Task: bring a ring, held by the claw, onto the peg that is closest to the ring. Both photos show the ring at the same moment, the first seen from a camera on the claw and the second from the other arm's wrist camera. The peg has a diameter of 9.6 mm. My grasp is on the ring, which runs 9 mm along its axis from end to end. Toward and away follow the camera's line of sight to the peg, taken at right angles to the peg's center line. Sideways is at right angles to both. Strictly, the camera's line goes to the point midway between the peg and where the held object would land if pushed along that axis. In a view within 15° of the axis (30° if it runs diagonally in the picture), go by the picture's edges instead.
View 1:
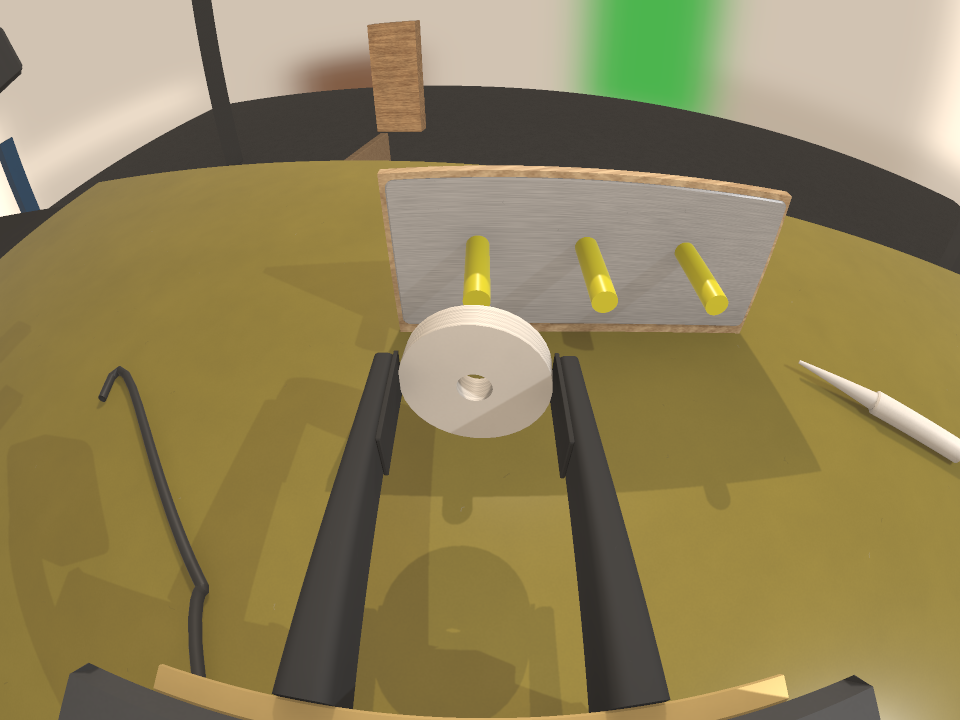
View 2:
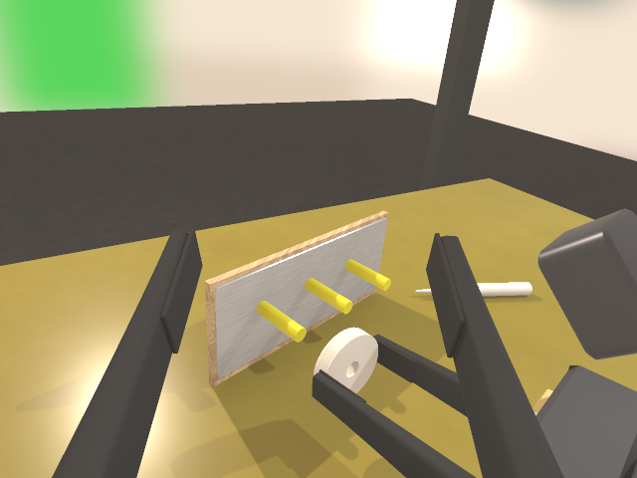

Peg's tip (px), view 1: (476, 301)
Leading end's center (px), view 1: (477, 365)
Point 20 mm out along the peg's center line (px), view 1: (475, 340)
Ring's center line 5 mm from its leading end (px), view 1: (475, 377)
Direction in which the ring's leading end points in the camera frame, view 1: [0.09, -0.65, 0.76]
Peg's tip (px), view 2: (300, 335)
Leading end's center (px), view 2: (341, 360)
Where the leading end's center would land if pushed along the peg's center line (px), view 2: (301, 332)
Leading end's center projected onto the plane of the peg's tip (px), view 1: (478, 297)
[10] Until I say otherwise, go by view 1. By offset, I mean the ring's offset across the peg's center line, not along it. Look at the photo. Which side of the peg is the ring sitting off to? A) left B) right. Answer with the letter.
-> B
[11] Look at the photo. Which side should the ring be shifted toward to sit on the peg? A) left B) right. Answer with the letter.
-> A
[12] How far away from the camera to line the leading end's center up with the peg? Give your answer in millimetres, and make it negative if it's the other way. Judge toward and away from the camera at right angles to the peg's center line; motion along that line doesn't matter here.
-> 1.7
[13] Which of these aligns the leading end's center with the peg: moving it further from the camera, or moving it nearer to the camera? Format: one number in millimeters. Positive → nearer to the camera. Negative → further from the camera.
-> -1.7
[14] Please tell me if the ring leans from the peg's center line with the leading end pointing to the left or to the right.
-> Right
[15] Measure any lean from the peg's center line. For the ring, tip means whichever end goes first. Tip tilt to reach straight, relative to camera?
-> 4° toward the camera.
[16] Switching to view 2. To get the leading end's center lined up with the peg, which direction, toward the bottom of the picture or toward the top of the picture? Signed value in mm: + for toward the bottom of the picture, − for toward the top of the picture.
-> 1.6
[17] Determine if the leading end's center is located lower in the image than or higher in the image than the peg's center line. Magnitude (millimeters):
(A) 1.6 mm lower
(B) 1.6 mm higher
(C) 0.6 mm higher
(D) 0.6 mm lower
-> B
